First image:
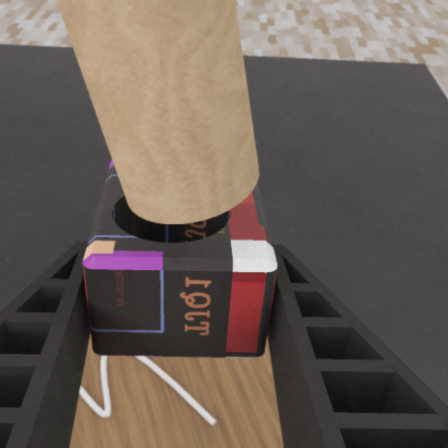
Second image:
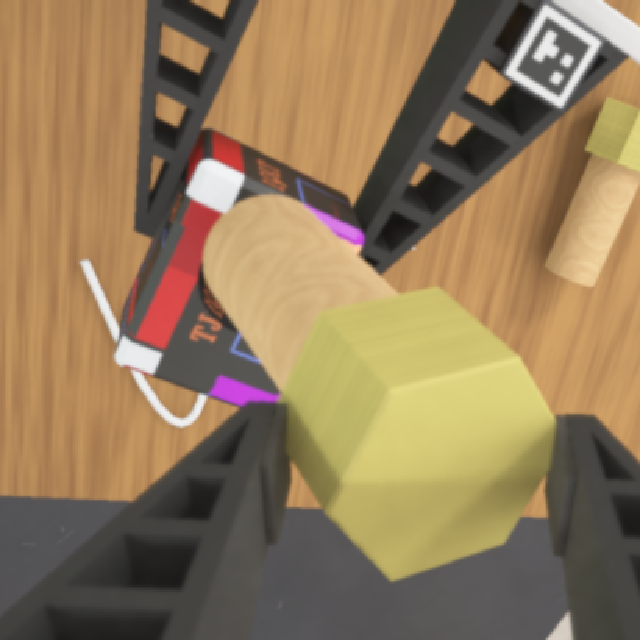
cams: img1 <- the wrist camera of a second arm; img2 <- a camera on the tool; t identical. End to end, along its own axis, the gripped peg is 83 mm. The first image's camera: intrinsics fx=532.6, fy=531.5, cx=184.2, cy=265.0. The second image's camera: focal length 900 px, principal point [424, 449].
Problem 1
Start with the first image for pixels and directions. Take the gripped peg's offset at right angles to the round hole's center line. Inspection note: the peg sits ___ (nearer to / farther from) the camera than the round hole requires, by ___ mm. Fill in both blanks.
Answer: Nearer to, 11.3 mm
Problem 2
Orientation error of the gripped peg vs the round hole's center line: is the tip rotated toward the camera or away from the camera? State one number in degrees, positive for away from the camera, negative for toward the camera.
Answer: +7
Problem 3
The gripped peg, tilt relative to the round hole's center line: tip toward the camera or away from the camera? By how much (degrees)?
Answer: 7° away
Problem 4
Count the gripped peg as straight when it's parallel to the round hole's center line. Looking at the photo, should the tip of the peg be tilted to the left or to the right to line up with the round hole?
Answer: To the left.
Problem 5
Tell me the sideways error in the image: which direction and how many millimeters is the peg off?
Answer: Right, 4.1 mm
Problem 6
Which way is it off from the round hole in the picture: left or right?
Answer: Right
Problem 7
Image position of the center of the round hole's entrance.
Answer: [171, 211]
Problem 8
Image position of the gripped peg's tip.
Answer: [191, 181]
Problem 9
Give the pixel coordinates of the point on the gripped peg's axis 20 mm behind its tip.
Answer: [167, 85]
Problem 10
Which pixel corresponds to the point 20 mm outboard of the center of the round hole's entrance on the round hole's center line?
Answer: [171, 126]
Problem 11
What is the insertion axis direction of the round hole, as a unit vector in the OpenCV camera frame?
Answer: [-0.02, 0.82, 0.58]
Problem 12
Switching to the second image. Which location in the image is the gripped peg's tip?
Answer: [266, 257]
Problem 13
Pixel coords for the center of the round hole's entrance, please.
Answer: [258, 284]
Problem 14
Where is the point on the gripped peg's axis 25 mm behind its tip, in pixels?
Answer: [309, 307]
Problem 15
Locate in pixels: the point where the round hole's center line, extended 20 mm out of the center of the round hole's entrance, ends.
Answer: [263, 324]
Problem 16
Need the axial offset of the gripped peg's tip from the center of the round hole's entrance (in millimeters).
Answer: 13.2
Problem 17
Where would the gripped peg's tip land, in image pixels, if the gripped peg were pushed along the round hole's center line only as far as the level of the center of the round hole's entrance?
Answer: [263, 233]
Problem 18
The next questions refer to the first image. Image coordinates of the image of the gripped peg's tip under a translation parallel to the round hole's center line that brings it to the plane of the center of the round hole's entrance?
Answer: [189, 237]
